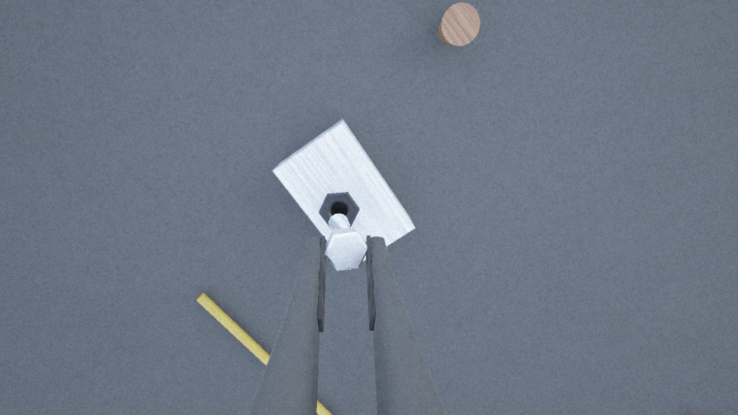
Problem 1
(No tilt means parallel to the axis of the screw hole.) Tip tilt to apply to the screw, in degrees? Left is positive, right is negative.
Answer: -6°

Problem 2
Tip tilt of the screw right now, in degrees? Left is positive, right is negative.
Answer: +6°

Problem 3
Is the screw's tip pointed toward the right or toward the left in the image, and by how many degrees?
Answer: Toward the left, 6°

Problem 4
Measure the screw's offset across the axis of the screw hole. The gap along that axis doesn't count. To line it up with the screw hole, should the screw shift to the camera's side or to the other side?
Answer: the other side

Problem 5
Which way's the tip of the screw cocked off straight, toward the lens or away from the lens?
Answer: Away

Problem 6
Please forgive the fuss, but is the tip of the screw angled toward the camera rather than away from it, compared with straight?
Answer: No
